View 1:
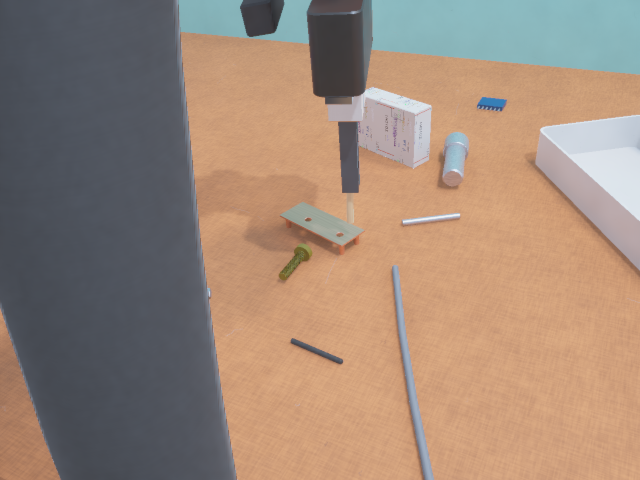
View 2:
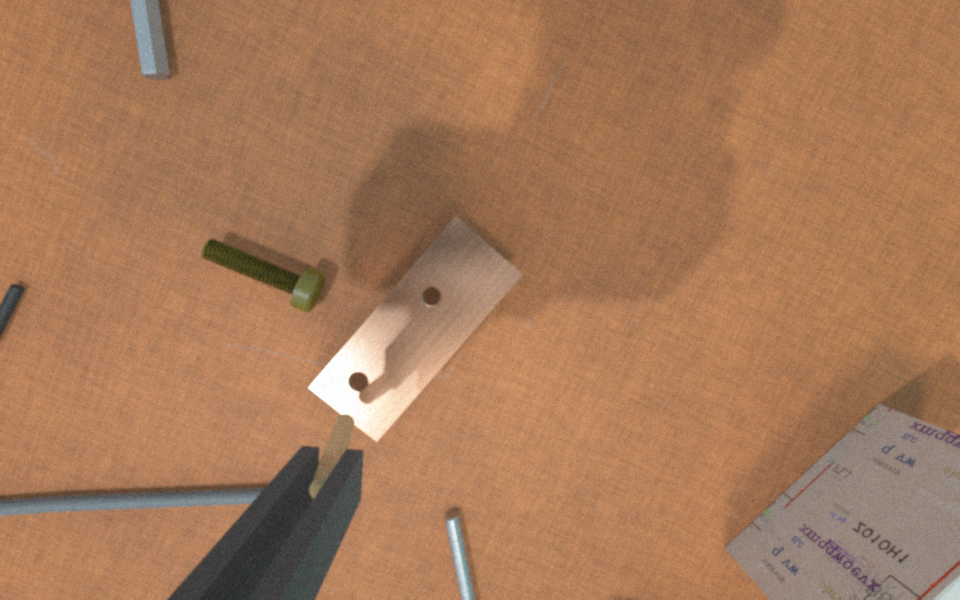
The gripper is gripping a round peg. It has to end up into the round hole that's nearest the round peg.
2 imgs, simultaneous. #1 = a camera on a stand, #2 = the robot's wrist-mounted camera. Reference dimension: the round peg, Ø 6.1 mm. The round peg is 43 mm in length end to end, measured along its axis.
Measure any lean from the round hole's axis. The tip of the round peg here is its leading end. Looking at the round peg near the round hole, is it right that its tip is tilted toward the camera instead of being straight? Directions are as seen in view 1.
Yes
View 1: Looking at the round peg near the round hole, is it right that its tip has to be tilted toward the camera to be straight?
No
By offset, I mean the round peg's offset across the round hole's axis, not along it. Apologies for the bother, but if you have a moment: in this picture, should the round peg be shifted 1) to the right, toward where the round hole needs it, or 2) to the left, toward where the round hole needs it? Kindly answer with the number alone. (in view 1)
2
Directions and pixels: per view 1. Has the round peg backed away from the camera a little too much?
No
